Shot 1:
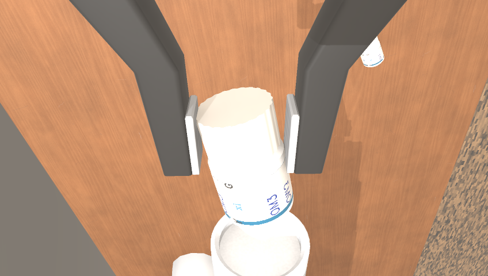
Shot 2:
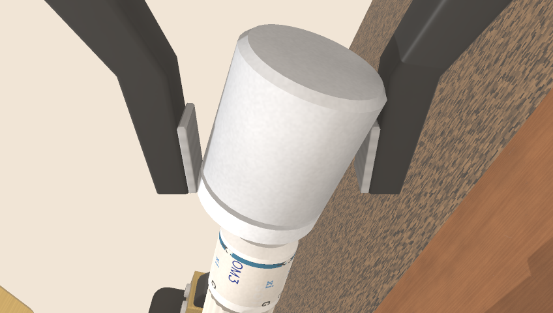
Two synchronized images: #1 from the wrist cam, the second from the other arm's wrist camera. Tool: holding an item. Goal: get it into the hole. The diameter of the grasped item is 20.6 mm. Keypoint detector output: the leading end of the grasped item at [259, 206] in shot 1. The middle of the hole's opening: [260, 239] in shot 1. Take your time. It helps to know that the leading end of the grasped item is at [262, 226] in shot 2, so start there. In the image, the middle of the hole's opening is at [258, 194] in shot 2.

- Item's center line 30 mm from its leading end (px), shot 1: [236, 120]
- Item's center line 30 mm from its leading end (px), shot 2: [237, 309]

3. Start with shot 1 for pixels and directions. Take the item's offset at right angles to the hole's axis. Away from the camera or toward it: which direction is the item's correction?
Toward the camera.
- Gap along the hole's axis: 10.2 mm
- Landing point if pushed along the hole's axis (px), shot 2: [274, 199]

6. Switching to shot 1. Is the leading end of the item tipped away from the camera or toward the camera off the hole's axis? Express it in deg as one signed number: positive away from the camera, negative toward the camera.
-3
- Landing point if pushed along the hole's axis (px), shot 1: [259, 228]

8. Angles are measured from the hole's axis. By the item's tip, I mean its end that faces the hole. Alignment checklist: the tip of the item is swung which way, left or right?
right

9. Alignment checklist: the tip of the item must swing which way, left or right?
left

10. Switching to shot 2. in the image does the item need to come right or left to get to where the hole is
left

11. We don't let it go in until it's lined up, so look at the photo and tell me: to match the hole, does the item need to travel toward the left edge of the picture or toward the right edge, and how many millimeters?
Toward the left edge, 4.0 mm
